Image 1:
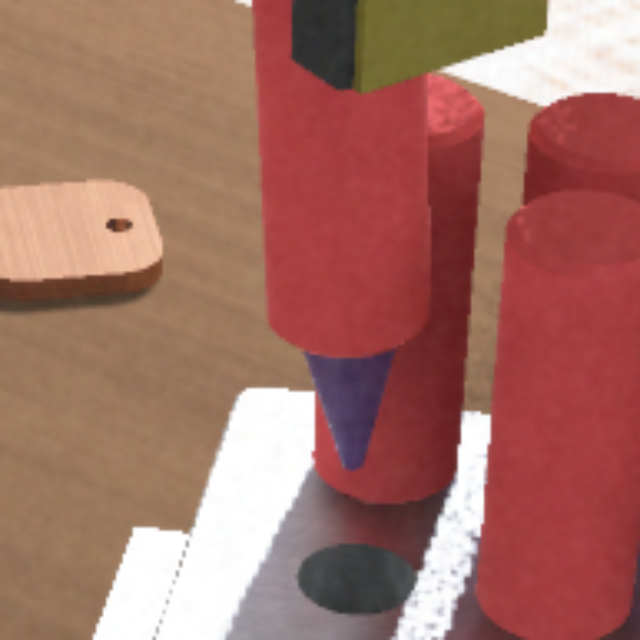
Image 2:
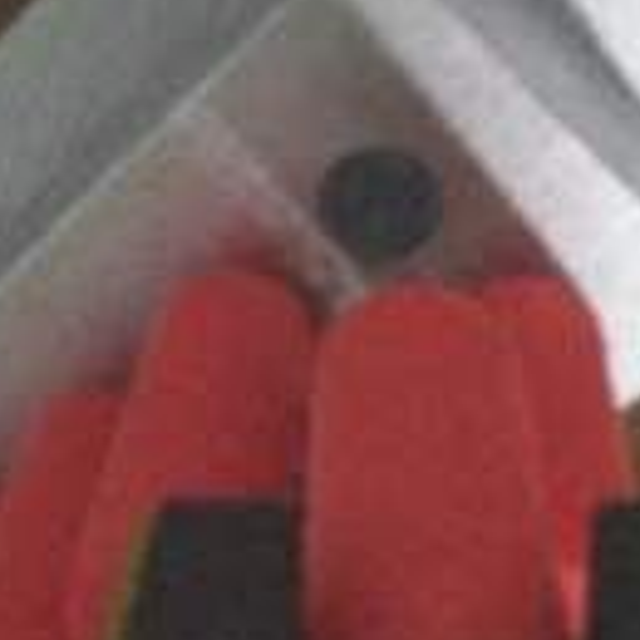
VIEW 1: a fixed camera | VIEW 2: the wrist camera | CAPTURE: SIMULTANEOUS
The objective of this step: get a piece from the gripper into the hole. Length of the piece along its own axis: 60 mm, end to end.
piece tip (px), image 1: [352, 464]
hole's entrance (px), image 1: [356, 578]
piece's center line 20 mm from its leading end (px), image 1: [347, 290]
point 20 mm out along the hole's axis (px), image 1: [365, 414]
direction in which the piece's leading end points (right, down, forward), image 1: [0.02, 0.83, 0.56]
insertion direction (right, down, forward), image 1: [-0.05, 0.82, 0.57]
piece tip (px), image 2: [407, 276]
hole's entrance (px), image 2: [379, 205]
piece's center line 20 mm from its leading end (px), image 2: [416, 392]
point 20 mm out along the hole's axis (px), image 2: [370, 310]
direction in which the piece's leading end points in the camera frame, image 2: [-0.06, -0.38, 0.92]
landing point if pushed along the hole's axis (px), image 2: [410, 216]
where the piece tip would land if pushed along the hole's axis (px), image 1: [348, 561]
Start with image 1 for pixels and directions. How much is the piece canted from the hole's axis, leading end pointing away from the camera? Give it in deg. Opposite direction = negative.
-1
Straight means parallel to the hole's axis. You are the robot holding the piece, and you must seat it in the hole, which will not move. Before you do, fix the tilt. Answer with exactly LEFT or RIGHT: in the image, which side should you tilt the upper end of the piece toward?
RIGHT
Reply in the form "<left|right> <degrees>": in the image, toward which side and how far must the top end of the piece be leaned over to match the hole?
right 4
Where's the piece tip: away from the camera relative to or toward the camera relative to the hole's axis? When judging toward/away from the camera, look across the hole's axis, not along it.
away
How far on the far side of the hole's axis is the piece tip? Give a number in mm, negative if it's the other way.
2.9
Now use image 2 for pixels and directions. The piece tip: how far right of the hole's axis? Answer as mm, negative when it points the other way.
2.9
